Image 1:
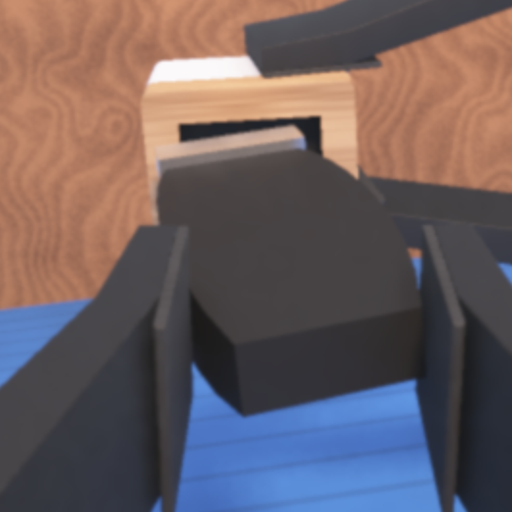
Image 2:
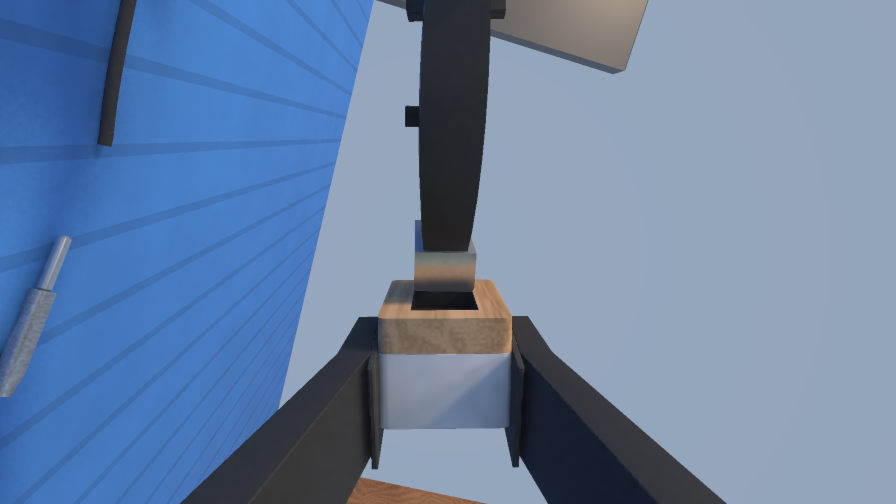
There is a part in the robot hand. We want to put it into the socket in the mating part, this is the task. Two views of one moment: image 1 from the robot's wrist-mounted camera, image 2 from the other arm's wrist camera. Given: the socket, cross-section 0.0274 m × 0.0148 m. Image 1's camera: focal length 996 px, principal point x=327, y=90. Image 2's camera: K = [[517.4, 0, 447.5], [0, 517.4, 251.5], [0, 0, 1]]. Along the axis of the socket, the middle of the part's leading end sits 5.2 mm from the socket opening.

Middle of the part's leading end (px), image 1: x=228, y=169
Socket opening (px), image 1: x=252, y=156
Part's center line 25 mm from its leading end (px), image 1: x=252, y=212
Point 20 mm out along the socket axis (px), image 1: x=251, y=193
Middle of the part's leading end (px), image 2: x=441, y=271
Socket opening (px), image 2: x=443, y=296
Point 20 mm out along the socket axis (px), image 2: x=443, y=213
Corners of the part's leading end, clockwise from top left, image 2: x=415, y=254, x=462, y=255, x=472, y=292, x=415, y=291
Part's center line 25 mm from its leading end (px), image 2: x=445, y=172
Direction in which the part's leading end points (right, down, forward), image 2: [-0.05, 0.94, 0.33]
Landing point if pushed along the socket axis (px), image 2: x=441, y=292
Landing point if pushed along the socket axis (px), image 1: x=229, y=160
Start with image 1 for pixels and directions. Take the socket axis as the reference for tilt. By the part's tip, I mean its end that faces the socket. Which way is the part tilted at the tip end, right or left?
Left
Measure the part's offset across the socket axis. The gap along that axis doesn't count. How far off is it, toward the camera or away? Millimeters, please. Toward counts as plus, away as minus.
-1.1 mm
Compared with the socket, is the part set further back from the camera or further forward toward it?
Further back
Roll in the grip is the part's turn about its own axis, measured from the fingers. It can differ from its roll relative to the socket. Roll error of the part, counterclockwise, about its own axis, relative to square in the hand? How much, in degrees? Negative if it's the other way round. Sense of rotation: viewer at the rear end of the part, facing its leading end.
5.6
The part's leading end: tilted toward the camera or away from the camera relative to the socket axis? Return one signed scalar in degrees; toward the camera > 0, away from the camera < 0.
-3.7
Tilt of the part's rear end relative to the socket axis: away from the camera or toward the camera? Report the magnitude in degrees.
Toward, 3.7°
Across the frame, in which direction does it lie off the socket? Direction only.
left
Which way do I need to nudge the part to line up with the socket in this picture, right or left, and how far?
Right, 4.4 mm
